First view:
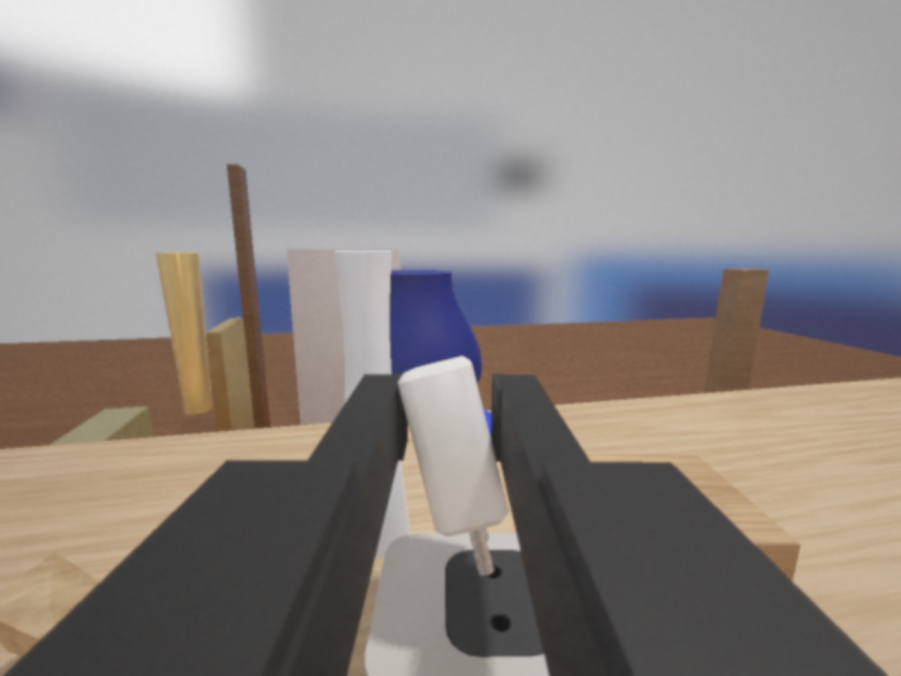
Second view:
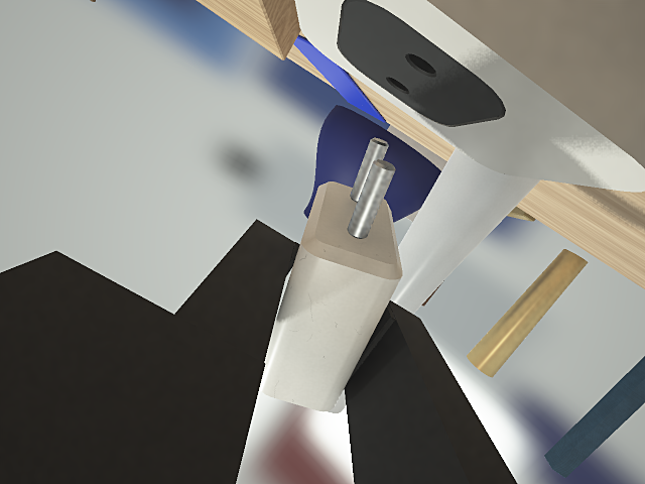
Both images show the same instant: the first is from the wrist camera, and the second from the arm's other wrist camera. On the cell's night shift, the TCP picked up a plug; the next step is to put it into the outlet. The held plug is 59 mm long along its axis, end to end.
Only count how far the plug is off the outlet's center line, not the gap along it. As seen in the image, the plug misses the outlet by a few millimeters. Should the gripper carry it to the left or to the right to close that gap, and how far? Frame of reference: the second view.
To the left, 4 mm

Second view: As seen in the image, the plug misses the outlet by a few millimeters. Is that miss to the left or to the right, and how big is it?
To the right, 4 mm

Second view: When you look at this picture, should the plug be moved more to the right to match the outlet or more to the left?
left

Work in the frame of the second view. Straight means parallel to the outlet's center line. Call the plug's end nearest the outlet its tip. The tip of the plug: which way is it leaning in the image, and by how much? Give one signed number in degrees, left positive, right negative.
13°

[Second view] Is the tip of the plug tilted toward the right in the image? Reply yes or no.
no

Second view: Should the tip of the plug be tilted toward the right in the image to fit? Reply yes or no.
yes

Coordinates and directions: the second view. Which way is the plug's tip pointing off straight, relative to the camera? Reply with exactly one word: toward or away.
toward

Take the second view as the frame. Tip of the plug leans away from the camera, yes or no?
No

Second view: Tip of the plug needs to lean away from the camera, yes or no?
Yes

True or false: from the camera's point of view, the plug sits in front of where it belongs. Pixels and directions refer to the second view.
False
